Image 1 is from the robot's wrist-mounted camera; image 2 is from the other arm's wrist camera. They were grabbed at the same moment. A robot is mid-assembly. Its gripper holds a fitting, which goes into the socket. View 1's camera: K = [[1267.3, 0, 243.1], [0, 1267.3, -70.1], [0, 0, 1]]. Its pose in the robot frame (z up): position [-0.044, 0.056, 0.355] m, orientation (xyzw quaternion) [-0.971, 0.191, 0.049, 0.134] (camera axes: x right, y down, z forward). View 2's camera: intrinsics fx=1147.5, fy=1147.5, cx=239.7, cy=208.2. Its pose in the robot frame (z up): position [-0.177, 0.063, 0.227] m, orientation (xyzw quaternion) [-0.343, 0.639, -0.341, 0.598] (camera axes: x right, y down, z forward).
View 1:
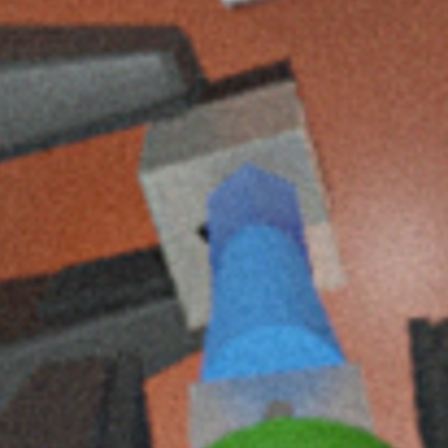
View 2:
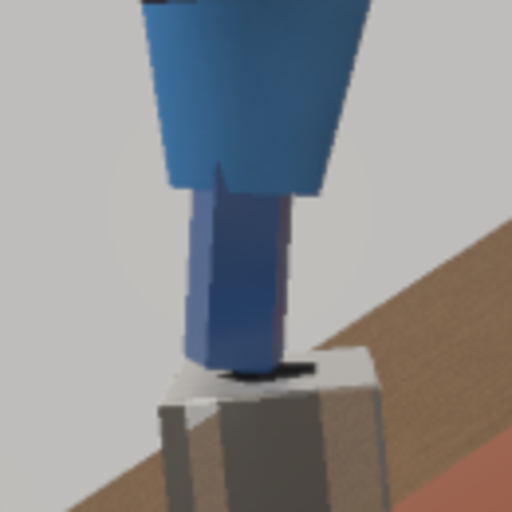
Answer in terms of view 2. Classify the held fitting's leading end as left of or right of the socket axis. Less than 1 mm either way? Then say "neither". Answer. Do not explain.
Left

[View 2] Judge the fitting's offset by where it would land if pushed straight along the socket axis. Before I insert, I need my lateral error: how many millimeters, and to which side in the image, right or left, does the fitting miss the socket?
3.5 mm, left
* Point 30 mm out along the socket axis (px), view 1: (249, 367)

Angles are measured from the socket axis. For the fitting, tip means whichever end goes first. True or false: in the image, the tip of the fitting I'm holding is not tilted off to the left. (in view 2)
False

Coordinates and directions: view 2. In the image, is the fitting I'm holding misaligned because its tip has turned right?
No

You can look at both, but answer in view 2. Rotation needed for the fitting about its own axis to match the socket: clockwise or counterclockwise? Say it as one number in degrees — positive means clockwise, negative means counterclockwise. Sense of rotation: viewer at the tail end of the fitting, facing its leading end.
-10
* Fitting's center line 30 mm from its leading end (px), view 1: (273, 371)
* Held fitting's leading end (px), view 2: (234, 362)
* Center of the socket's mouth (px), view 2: (271, 371)
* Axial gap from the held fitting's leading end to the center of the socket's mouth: 0.8 mm
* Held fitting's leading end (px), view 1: (252, 201)
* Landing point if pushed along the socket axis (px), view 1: (252, 198)
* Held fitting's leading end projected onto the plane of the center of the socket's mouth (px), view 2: (235, 371)

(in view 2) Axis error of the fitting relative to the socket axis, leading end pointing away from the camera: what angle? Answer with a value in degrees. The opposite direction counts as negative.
0
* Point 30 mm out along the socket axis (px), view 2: (242, 69)
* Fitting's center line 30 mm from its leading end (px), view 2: (250, 64)
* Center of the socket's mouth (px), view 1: (244, 231)

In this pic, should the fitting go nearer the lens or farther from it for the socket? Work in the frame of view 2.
Nearer
